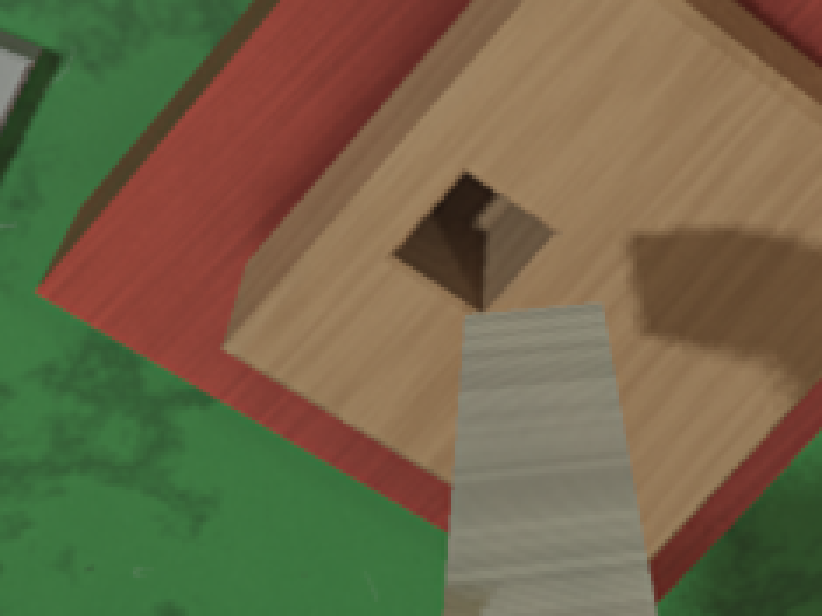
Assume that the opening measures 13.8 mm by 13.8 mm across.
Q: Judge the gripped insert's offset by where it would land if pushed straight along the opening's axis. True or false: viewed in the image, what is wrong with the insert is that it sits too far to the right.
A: True

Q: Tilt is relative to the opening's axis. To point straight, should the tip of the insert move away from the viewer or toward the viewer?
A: toward

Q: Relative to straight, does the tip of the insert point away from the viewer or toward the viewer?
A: away

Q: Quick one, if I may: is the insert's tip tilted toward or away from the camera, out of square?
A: Away

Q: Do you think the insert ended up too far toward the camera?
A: Yes
